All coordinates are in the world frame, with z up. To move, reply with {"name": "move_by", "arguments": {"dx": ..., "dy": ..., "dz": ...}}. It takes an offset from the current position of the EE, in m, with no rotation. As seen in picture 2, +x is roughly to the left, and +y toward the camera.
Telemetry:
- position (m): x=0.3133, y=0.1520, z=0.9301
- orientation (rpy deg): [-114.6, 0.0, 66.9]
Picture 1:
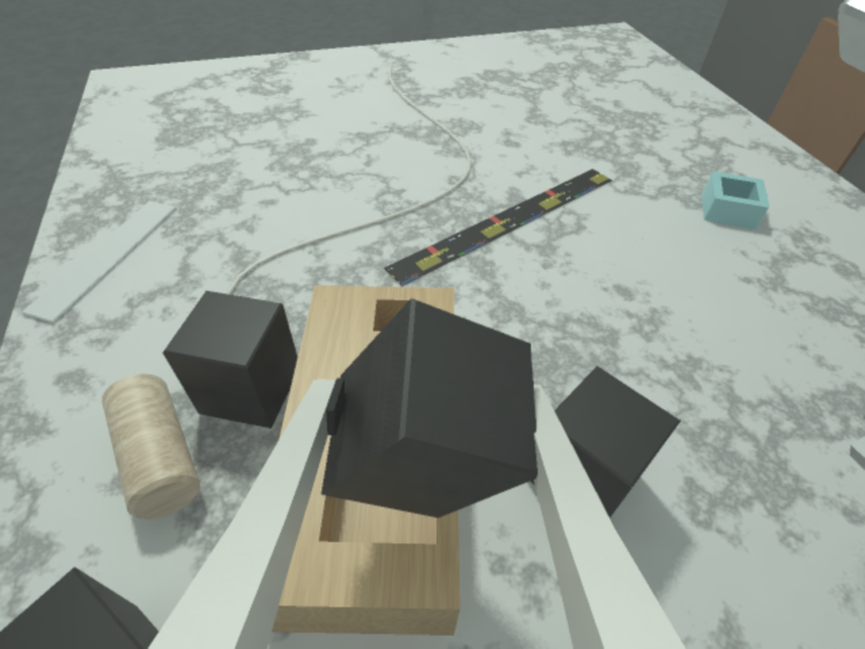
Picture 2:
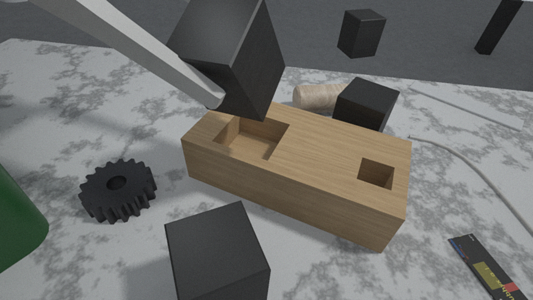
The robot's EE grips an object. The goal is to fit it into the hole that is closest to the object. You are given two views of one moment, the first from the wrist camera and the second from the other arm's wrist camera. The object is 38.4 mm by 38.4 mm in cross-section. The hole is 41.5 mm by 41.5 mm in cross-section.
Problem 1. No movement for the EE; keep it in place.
{"name": "move_by", "arguments": {"dx": 0.0000, "dy": 0.0000, "dz": 0.0000}}
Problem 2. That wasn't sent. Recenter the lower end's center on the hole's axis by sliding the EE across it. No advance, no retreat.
{"name": "move_by", "arguments": {"dx": -0.0041, "dy": -0.0020, "dz": 0.0000}}
